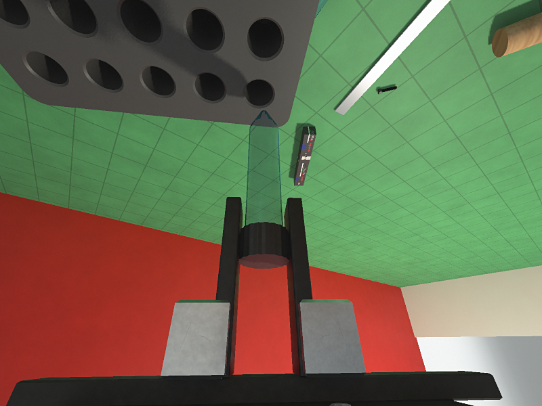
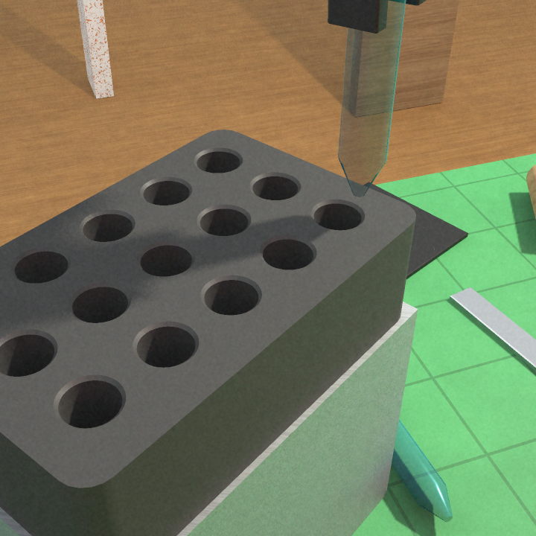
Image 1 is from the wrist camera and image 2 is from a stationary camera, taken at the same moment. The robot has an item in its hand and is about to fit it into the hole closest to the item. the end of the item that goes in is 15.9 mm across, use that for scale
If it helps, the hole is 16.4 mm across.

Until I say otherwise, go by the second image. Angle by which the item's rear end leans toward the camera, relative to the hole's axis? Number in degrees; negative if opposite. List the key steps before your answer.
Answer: If it were straight, the item would be seen about 57° from end-on
It's seen about 57° from end-on
Its rear end leans 57 - 57 = 0°
Answer: 0
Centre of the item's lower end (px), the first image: (263, 113)
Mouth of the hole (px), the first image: (258, 94)
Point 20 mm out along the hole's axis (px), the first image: (258, 117)
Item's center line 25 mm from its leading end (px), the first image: (263, 144)
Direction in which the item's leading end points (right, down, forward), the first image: [-0.01, -0.86, 0.50]
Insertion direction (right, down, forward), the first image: [-0.01, -0.86, 0.50]
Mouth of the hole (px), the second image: (337, 214)
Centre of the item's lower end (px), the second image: (358, 193)
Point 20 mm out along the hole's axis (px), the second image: (341, 164)
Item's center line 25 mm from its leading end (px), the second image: (365, 127)
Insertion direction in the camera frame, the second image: [-0.01, 0.78, 0.63]
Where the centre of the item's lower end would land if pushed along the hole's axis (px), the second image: (356, 215)
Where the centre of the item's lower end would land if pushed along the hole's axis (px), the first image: (263, 103)

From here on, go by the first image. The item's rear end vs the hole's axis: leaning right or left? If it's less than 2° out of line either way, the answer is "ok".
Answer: ok
